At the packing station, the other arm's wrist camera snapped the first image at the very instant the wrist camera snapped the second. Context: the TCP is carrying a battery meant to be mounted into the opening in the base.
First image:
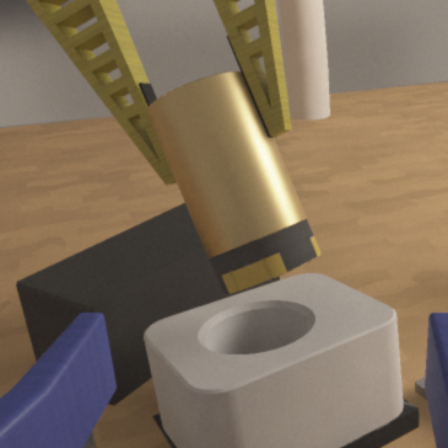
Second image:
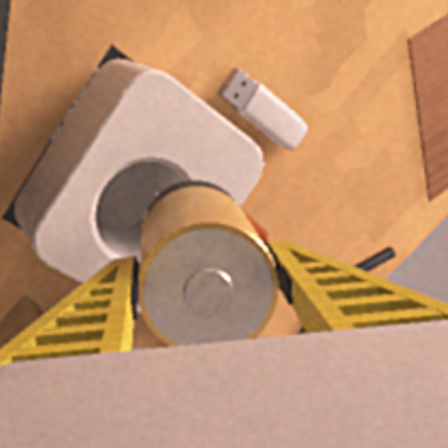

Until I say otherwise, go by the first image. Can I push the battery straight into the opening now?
Not yet. Tilt the battery's tail end 14° right and 16° to the near side, pivoting on its tip. Move the battery 7.4 mm left and 5.3 mm to the far side. Then guide it straight in.
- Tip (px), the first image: [273, 274]
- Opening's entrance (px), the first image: [257, 325]
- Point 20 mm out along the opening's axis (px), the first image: [248, 269]
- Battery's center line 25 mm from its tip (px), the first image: [242, 200]
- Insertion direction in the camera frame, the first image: [0.09, 0.95, 0.30]
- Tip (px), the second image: [193, 231]
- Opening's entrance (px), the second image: [146, 213]
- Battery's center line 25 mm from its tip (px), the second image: [198, 251]
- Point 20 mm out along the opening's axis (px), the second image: [168, 233]
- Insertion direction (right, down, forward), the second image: [-0.34, -0.39, 0.85]
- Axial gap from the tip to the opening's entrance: 18.9 mm
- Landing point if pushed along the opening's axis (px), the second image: [171, 213]
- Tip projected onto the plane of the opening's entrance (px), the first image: [280, 328]
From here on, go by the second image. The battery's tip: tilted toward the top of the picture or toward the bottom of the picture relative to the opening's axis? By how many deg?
7° down
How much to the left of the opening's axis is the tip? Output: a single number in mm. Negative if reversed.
-9.1
